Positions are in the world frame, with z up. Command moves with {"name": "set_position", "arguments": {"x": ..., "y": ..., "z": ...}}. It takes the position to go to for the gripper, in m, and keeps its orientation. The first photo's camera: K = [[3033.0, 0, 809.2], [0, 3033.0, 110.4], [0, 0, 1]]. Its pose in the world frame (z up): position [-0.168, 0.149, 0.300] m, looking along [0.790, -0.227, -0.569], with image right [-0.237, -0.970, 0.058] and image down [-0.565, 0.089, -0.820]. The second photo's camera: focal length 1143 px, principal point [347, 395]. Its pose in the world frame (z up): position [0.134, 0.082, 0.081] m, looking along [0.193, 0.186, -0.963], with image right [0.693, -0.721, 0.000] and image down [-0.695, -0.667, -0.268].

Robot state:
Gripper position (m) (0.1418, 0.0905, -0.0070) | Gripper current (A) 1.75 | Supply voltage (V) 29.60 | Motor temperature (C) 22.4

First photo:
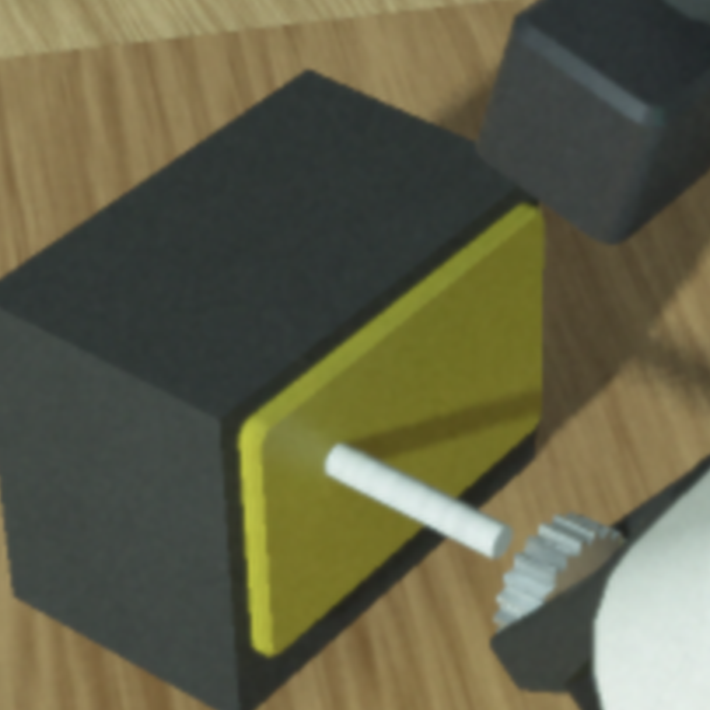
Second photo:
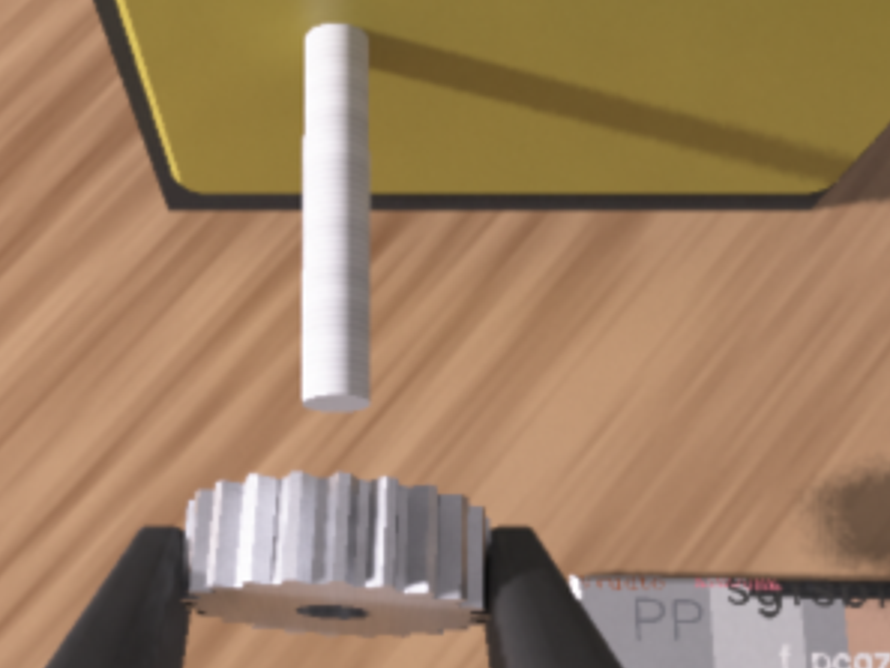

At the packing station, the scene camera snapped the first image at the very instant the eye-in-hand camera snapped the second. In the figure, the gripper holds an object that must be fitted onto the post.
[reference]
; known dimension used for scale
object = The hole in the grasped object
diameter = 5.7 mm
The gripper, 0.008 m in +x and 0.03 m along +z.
{"name": "set_position", "arguments": {"x": 0.1498, "y": 0.0905, "z": 0.0230}}
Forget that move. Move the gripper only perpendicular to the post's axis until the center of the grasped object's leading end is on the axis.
{"name": "set_position", "arguments": {"x": 0.1417, "y": 0.0906, "z": -0.0025}}
